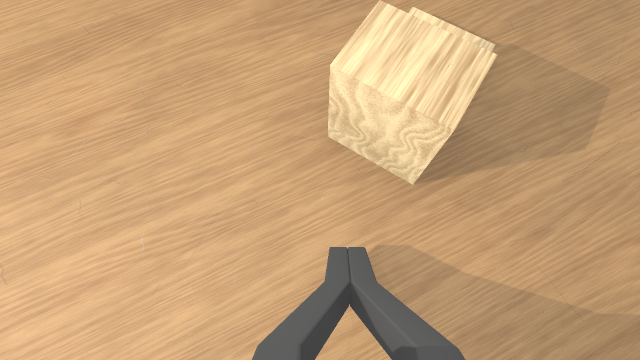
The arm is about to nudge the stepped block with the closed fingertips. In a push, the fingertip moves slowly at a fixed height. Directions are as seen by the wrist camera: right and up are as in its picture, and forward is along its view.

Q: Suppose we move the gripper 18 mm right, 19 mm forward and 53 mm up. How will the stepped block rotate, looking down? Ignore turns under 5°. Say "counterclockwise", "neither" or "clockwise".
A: neither

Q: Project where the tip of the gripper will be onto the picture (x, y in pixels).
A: (381, 137)
